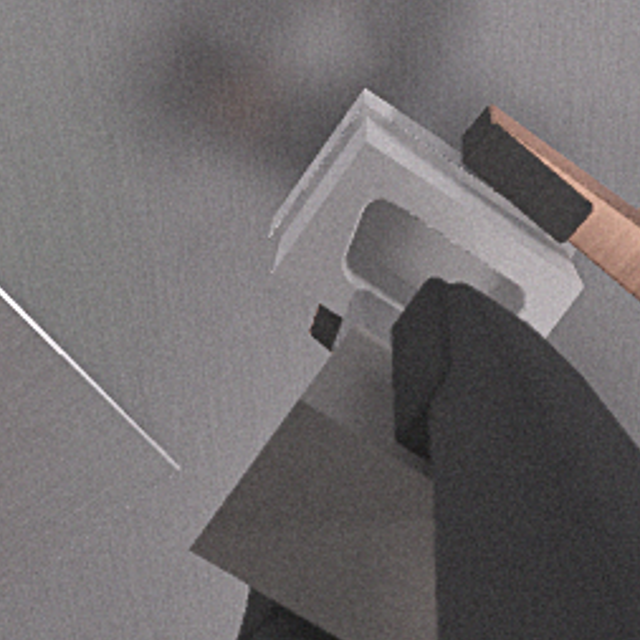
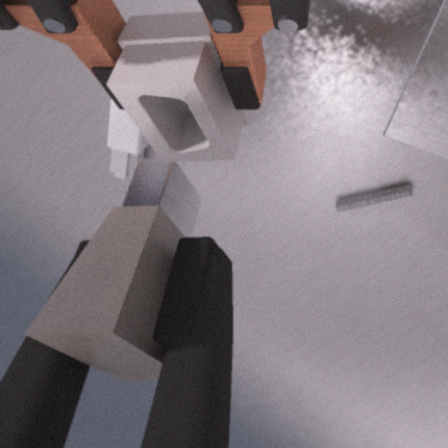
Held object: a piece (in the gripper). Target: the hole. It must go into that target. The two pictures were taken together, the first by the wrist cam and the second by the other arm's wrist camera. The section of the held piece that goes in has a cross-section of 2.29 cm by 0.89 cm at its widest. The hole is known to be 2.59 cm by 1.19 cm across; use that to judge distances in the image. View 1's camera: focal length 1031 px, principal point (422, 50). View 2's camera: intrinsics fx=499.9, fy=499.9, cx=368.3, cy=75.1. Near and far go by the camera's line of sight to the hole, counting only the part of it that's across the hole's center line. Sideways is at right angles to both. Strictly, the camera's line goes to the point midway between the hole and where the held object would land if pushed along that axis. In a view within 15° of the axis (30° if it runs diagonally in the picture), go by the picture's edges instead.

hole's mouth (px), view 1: (429, 279)
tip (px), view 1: (417, 362)
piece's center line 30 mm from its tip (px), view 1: (431, 519)
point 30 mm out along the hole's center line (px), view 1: (444, 390)
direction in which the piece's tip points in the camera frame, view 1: [-0.05, -0.17, 0.98]
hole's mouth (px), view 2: (176, 125)
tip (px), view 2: (173, 182)
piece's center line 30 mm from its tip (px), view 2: (134, 309)
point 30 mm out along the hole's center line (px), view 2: (142, 230)
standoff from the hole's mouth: 1.75 cm
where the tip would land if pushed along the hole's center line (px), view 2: (190, 125)
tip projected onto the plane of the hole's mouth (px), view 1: (411, 302)
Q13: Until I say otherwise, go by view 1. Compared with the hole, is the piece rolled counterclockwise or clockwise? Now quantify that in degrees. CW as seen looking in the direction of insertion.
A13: 0°
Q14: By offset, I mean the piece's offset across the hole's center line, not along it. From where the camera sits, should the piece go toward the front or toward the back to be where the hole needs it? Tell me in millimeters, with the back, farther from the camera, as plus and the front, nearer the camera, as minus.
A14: -2.8 mm
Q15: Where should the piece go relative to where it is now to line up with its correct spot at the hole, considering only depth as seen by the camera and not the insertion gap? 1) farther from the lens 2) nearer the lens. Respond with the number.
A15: 2
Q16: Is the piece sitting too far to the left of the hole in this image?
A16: Yes
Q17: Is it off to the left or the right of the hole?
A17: left
